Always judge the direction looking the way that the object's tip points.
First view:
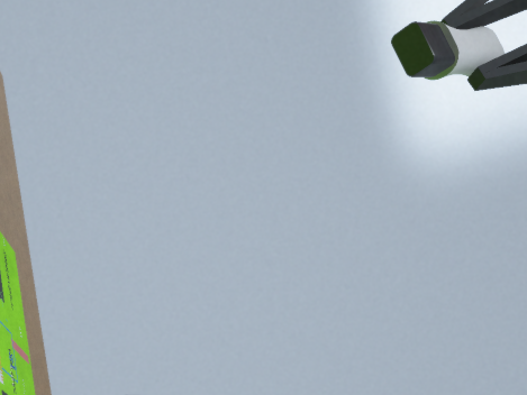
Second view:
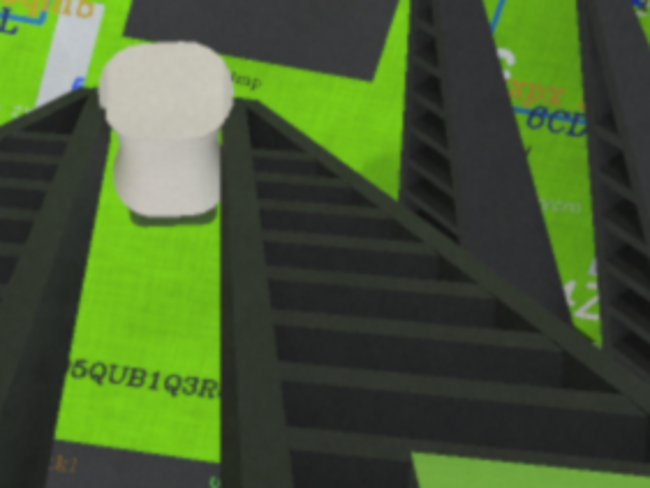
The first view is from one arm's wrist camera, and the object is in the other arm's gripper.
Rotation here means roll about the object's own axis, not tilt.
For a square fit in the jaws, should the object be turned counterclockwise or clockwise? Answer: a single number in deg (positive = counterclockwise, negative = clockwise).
-7
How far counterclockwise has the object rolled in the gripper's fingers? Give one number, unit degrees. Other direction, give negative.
7
